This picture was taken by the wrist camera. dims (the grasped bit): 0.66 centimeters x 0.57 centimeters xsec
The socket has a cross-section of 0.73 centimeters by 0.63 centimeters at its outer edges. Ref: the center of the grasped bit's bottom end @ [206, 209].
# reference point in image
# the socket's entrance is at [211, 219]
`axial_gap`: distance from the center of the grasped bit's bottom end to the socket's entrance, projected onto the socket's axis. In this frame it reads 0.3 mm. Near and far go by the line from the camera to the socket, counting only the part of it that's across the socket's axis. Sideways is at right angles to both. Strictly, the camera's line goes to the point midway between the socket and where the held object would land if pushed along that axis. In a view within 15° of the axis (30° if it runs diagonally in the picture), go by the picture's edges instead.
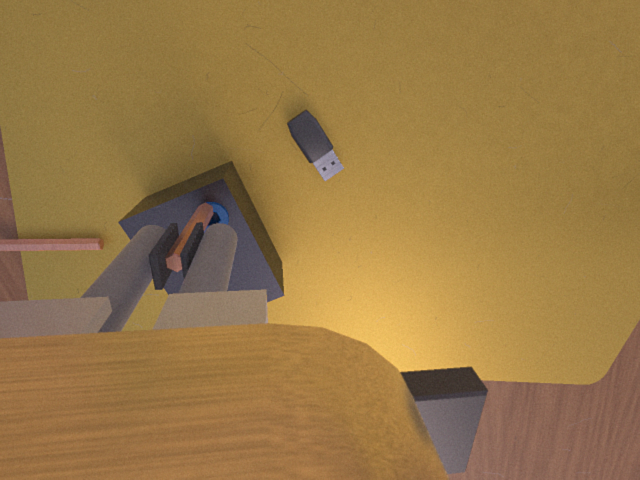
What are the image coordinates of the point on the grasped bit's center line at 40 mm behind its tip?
[181, 252]
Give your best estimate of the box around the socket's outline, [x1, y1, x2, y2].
[203, 211, 219, 226]
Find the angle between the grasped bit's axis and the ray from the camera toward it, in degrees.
23.4°
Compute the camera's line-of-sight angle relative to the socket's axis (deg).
22.4°
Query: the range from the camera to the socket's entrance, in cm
16.2 cm
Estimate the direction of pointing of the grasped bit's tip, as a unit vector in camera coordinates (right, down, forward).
[-0.08, -0.42, 0.90]
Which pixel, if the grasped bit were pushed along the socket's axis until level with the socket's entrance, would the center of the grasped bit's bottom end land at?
[206, 209]
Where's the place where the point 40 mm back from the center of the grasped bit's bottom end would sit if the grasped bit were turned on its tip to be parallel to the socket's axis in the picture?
[185, 250]
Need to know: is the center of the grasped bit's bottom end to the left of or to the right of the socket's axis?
Left
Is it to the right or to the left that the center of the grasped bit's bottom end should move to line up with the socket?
Right
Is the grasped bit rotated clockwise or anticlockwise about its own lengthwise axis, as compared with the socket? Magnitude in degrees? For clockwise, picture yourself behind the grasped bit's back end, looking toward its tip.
Clockwise, 22.4°
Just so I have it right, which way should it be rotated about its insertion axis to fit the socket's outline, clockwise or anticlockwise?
Anticlockwise
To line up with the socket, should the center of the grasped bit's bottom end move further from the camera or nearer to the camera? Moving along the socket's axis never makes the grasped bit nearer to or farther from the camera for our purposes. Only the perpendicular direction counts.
Further
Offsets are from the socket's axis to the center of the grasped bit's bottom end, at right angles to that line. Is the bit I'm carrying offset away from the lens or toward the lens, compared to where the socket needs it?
It's offset toward the lens.
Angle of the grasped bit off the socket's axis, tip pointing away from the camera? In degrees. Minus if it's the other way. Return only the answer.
-1.9
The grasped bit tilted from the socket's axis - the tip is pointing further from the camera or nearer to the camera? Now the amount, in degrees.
Nearer, 1.9°
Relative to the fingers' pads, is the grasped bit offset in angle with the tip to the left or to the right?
Right
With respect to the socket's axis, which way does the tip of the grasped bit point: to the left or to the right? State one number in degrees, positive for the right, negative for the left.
1.4
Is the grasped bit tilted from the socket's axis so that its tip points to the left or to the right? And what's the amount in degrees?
Right, 1.4°
